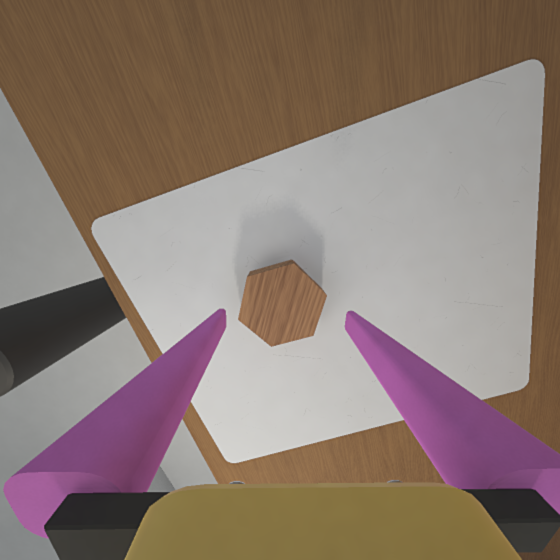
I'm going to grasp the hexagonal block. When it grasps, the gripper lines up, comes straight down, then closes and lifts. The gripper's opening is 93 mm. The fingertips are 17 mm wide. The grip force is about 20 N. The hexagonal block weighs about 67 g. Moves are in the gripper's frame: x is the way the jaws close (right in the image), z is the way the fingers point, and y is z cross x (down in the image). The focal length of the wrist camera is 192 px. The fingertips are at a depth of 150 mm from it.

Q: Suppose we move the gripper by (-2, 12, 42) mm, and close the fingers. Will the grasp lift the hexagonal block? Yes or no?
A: Yes

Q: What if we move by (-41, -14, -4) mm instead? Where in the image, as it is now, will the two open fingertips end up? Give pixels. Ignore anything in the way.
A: (167, 302) and (294, 304)
